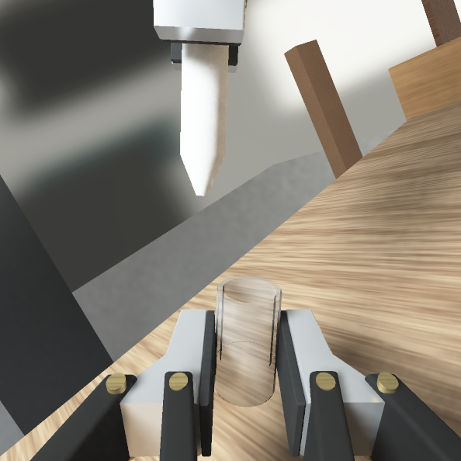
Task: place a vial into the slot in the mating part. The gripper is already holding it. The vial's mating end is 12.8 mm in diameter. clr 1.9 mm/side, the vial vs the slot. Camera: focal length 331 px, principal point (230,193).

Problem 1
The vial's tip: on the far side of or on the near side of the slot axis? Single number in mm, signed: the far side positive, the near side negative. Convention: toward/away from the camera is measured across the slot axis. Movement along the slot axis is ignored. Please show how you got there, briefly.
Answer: Tip at (201,195), slot at (249,289)
Gap along the axis ≈ 29.5 mm
Pushed straight in, it lands at (199,289)
Its miss has a component of 2.1 px to the near side
Scale that way ≈ 1.52 px/mm
Offset = 2.1 / 1.52 = 1.4 mm
Answer: -1.4
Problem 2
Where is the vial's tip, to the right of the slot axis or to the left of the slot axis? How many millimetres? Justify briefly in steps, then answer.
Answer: Tip at (201,195), slot at (249,289)
Gap along the axis ≈ 29.5 mm
Pushed straight in, it lands at (199,289)
Its miss has a component of 49.9 px left
Scale that way ≈ 3.23 px/mm
Offset = 49.9 / 3.23 = 15.4 mm
Answer: left, 15.4 mm
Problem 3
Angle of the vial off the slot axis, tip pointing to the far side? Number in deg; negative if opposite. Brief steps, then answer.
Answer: If it were straight, the vial would be seen about 79° from end-on
It's seen about 84° from end-on
Its back end leans 84 - 79 = 5° to the far side, so its tip points to the near side
Answer: -5
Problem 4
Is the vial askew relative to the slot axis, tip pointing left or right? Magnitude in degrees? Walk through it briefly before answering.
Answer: Tip at (201,195)
30 mm back along its center line: (204,89)
If it were straight, that would be at (204,87)
The difference has a component of 0.7 px left
At about 3.6 px/mm, that's 0.7 / 3.6 = 0.2 mm
Its back end leans asin(0.2 / 30) = 0° that way
Answer: 0 degrees
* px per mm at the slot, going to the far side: 1.5
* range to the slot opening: 10.7 cm
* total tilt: 5 degrees
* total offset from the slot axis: 15.5 mm
